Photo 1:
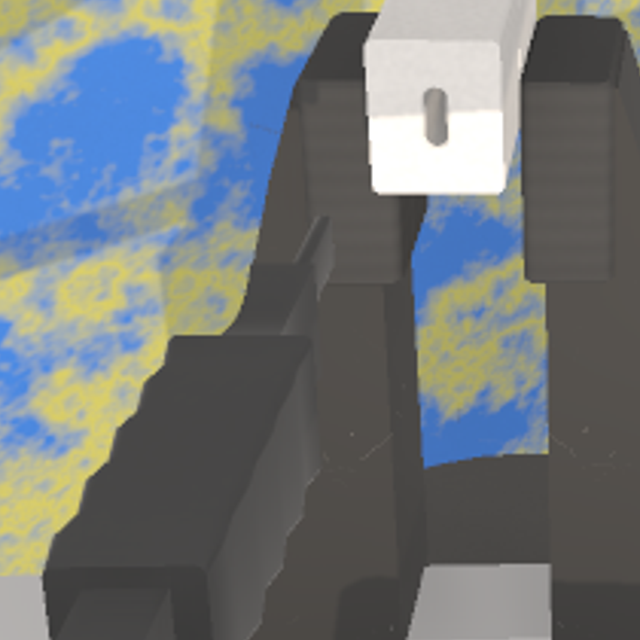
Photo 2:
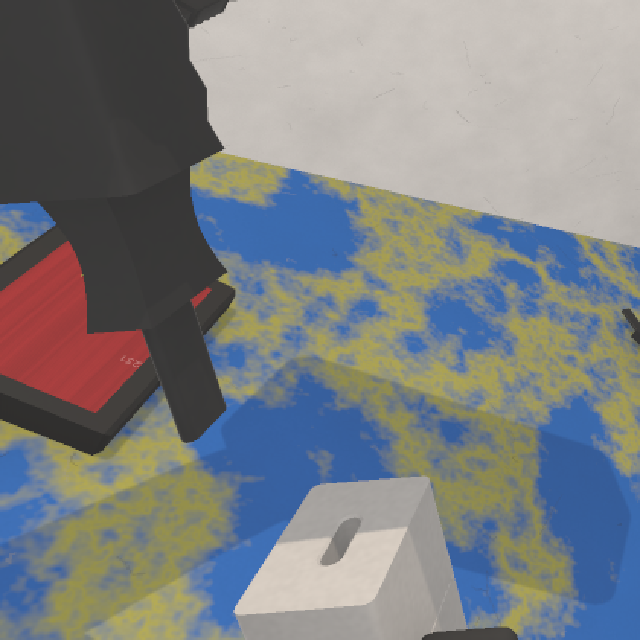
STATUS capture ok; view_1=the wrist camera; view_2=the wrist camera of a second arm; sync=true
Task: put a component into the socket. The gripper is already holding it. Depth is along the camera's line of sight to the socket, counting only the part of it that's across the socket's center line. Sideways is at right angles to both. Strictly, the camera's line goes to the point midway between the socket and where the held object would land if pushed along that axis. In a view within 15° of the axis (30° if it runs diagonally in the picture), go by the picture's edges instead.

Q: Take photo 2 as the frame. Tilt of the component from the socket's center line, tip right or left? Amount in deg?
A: 1.1° left
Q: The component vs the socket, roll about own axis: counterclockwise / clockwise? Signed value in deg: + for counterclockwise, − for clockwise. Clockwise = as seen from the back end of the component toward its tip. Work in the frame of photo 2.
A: +0.2
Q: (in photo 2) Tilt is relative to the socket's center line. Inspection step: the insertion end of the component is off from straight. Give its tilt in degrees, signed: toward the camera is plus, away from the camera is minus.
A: 2.7°
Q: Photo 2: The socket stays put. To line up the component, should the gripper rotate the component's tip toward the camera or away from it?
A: Rotate the tip 2.7° away from the camera.
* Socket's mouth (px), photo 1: x=435, y=118
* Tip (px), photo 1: x=325, y=240
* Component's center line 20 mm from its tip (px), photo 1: x=250, y=397
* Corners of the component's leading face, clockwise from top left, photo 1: x=315, y=213, x=331, y=213, x=334, y=267, x=319, y=267
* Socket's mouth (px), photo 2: x=340, y=539
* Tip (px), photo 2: x=205, y=424
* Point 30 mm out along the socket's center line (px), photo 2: x=242, y=235
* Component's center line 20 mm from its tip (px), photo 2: x=123, y=186
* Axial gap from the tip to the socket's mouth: 15 mm
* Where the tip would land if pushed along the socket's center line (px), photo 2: x=258, y=565
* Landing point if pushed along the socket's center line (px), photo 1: x=366, y=142
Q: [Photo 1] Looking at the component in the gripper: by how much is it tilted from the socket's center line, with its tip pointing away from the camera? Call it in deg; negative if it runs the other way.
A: +2.5
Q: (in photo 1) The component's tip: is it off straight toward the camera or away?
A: Away, by 2.5°.
